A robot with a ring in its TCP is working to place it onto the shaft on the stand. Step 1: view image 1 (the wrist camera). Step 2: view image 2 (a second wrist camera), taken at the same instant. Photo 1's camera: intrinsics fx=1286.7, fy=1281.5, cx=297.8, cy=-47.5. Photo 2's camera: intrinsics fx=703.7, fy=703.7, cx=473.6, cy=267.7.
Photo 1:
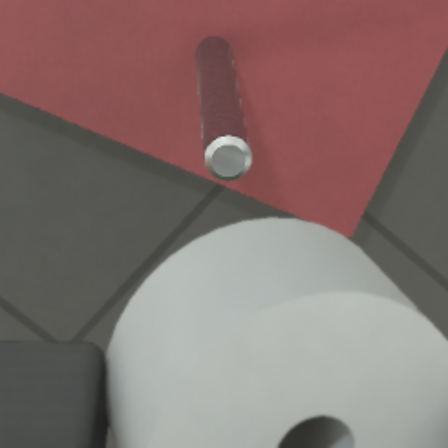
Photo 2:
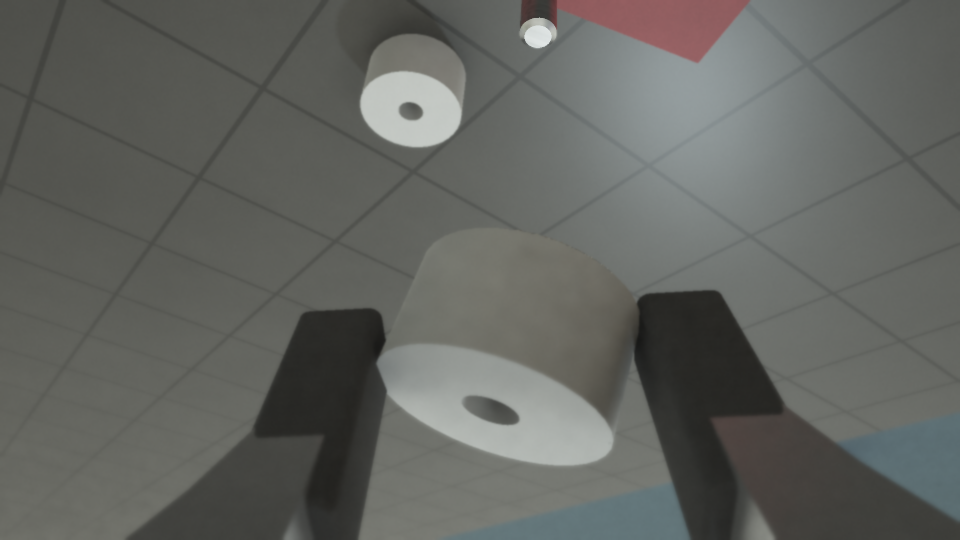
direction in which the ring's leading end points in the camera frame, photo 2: [0.31, -0.79, 0.52]
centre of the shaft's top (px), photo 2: [537, 36]
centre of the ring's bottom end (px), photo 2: [528, 298]
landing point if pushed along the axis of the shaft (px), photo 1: [228, 165]
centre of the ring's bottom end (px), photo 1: [254, 361]
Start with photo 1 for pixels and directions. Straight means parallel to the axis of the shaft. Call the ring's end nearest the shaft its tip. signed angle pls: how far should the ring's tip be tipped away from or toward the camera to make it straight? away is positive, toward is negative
+2°
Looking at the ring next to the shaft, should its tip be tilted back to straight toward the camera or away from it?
Its tip should be tilted back away from the camera.
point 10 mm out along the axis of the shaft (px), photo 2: [536, 77]
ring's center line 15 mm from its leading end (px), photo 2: [492, 405]
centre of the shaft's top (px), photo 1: [228, 160]
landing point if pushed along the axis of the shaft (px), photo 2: [538, 33]
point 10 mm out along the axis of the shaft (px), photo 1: [232, 188]
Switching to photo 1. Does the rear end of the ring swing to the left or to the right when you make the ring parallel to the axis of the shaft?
left
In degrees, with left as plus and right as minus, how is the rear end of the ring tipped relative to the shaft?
-14°
